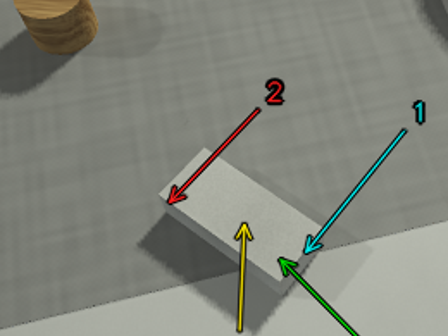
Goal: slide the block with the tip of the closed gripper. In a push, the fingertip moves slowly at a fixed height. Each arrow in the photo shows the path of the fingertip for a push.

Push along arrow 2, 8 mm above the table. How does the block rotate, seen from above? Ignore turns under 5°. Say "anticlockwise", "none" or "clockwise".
anticlockwise
